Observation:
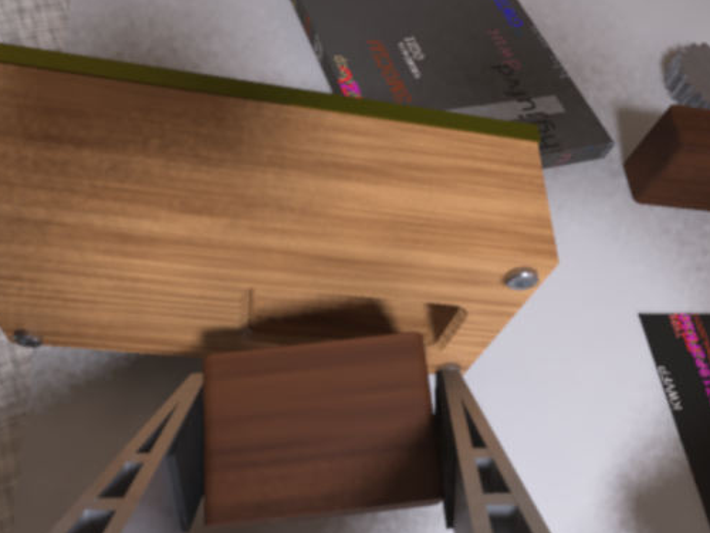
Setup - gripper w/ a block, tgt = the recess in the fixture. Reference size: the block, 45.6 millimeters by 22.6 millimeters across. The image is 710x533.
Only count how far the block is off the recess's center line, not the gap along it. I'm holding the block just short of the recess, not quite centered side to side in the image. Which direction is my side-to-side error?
Leftward.
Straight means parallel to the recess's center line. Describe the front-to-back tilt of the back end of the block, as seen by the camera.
Leaning away from the camera
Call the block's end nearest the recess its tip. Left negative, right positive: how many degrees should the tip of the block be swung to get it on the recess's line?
6.3°
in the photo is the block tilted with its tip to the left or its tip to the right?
left
